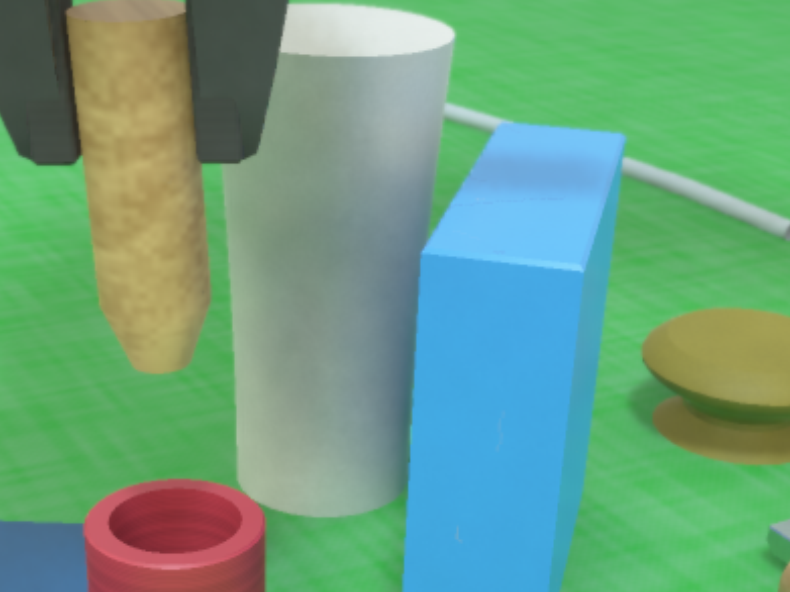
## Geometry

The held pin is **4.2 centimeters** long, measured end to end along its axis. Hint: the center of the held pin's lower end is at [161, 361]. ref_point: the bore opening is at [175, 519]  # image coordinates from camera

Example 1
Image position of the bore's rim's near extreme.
[176, 553]
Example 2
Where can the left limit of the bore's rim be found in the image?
[108, 522]
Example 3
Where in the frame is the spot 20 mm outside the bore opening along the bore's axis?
[170, 381]
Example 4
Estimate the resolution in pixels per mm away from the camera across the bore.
3.7
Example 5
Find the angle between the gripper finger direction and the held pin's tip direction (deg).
0.0 degrees
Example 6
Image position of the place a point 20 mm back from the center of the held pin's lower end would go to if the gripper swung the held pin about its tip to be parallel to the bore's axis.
[155, 204]
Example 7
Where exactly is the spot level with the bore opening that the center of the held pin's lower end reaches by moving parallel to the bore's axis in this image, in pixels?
[167, 523]
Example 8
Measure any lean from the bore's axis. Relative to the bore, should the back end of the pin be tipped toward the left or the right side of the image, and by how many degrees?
Toward the right side, 3.0 degrees
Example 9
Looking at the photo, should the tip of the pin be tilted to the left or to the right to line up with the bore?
To the left.
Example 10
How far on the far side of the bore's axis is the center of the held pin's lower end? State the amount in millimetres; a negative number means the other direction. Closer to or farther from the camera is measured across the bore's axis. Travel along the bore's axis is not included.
-0.9
